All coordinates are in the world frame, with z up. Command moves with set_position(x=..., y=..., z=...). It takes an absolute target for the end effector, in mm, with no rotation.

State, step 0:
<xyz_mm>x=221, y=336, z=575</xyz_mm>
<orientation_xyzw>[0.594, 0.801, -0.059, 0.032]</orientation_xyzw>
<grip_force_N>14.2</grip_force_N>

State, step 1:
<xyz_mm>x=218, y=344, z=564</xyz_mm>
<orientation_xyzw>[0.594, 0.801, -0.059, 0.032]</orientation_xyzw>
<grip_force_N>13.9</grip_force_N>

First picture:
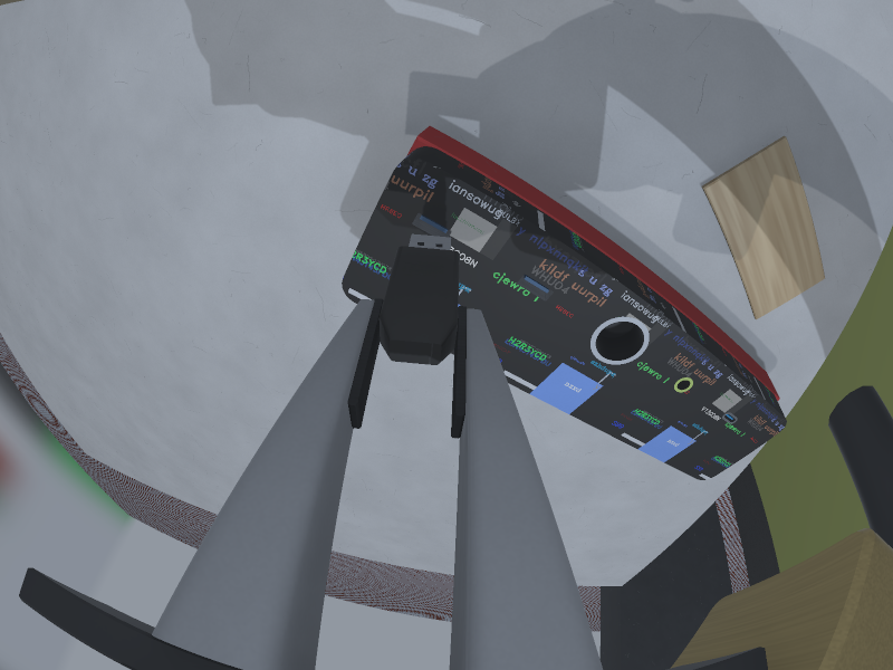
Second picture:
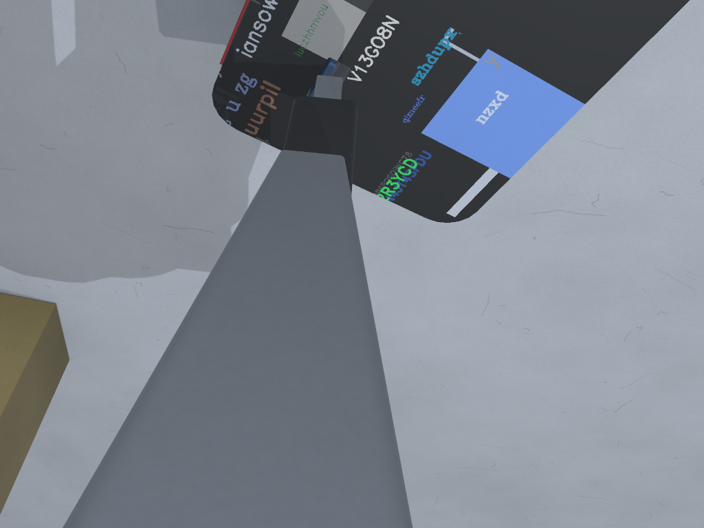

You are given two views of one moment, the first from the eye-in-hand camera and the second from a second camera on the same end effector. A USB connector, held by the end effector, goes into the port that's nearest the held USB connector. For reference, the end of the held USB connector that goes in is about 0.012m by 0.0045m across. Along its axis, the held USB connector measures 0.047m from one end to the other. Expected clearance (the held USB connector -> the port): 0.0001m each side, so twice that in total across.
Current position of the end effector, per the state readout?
x=218, y=344, z=564
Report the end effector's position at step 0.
x=221, y=336, z=575
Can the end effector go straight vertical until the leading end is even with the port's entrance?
set_position(x=218, y=344, z=557)
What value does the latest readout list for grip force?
13.9 N
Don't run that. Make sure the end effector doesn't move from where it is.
set_position(x=218, y=344, z=564)
